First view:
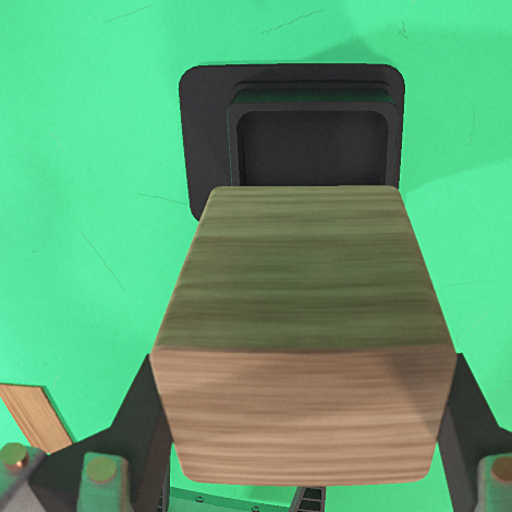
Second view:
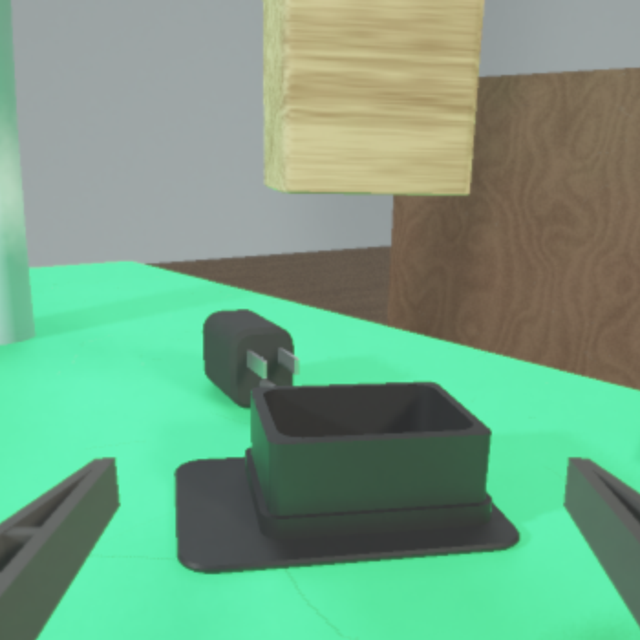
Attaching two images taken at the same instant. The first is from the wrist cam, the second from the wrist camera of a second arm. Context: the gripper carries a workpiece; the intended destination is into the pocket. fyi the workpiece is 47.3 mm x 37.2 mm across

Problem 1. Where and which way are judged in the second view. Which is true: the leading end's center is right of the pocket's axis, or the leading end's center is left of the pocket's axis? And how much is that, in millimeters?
Left, 2.6 mm
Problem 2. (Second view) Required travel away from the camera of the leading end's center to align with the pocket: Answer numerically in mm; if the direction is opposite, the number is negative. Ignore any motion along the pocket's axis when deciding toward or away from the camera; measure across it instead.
-0.9
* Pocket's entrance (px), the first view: (312, 168)
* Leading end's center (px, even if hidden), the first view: (305, 250)
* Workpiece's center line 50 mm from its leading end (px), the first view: (304, 394)
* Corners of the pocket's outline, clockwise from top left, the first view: (235, 111), (389, 110), (382, 221), (242, 222)
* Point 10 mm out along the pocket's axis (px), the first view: (312, 179)
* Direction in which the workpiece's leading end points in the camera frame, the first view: [-0.01, -0.41, 0.91]
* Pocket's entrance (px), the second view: (363, 408)
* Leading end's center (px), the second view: (361, 190)
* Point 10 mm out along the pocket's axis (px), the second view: (364, 374)
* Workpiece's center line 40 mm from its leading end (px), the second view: (367, 18)
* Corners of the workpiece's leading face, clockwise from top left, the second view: (265, 185), (425, 188), (470, 196), (283, 193)
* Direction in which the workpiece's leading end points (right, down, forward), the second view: [-0.02, 0.94, 0.35]
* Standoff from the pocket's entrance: 59.1 mm
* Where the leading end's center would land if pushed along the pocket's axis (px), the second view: (354, 406)
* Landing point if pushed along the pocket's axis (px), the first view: (306, 164)
